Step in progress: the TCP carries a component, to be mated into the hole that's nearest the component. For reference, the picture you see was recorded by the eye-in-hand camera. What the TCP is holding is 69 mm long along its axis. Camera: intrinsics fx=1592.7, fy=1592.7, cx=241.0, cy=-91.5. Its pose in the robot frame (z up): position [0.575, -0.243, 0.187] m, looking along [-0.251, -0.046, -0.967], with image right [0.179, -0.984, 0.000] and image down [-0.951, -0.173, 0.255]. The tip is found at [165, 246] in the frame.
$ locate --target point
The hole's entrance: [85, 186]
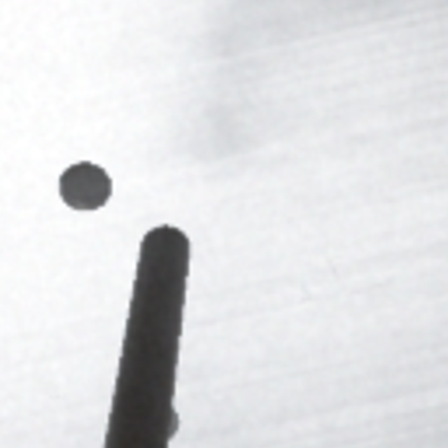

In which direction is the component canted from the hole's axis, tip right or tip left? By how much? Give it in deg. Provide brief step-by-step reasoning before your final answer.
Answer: Tip at [165, 246]
20 mm back along its center line: [146, 376]
If it were straight, that would be at [153, 373]
The difference has a component of 6.2 px left
At about 13.83 px/mm, that's 6.2 / 13.83 = 0.4 mm
Its tail end leans asin(0.4 / 20) = 1° that way, so its tip points right
So: right, 1°

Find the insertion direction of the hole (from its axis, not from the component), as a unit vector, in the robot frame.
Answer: [0.00, 0.00, -1.00]

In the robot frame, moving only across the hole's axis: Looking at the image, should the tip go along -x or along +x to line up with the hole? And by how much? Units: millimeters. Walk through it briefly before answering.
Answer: Move right ≈ -7.8 mm, along [0.01, -1.00, 0.00]
Move farther from the camera ≈ 1.3 mm, along [-1.00, -0.01, 0.00]
x: -7.8 × 0.01 + 1.3 × -1.0 = -1.4 mm
So: -x, 1.4 mm

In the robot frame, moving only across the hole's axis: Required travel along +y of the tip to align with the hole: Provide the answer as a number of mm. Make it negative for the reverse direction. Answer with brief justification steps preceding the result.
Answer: Move right ≈ -7.8 mm, along [0.01, -1.00, 0.00]
Move farther from the camera ≈ 1.3 mm, along [-1.00, -0.01, 0.00]
y: -7.8 × -1.0 + 1.3 × -0.01 = 7.8 mm
So: +7.8

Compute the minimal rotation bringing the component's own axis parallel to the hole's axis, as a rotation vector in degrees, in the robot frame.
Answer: [1, 1, 0]

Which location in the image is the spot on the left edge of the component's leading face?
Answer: [140, 241]

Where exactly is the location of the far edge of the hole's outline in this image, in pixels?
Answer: [81, 211]

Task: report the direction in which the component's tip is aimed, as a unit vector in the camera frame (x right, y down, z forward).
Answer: [0.02, -0.27, 0.96]

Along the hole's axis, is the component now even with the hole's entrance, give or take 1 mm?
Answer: no

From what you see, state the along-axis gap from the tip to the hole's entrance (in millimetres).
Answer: 11.7 mm

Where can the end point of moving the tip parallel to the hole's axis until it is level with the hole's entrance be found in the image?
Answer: [171, 187]
